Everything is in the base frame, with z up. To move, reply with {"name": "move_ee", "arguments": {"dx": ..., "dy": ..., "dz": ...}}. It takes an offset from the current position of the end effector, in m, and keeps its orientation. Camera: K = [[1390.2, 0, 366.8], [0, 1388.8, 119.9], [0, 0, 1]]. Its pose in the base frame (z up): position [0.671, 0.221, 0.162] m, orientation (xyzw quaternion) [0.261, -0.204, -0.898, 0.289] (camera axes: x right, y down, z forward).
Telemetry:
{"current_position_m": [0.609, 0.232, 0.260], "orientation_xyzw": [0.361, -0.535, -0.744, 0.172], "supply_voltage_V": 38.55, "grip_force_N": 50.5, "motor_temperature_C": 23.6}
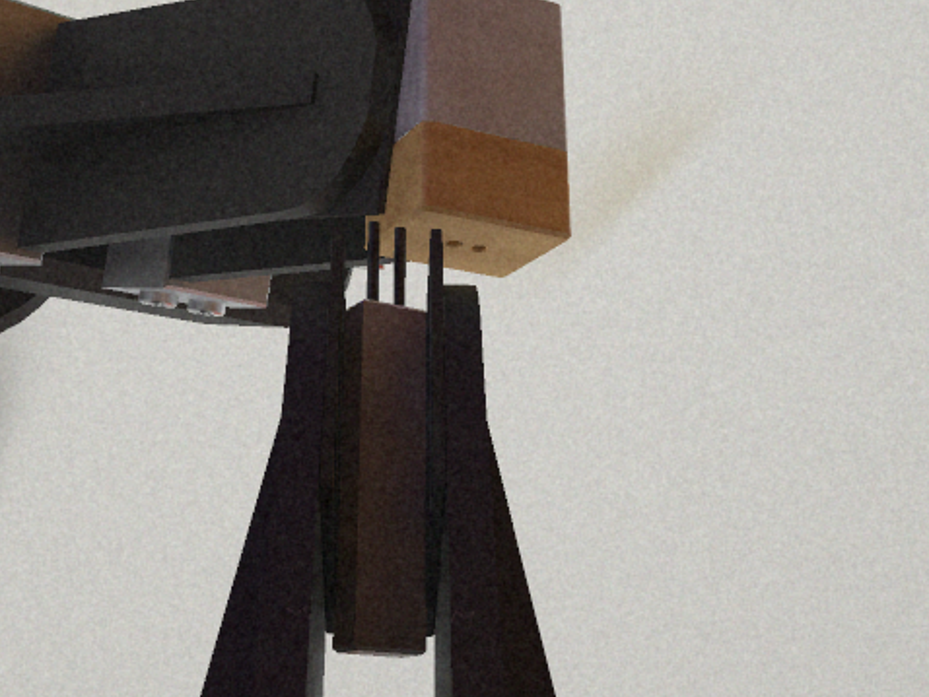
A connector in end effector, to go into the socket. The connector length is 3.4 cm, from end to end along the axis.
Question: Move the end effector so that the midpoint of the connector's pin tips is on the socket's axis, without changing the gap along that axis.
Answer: {"name": "move_ee", "arguments": {"dx": -0.007, "dy": -0.006, "dz": 0.004}}
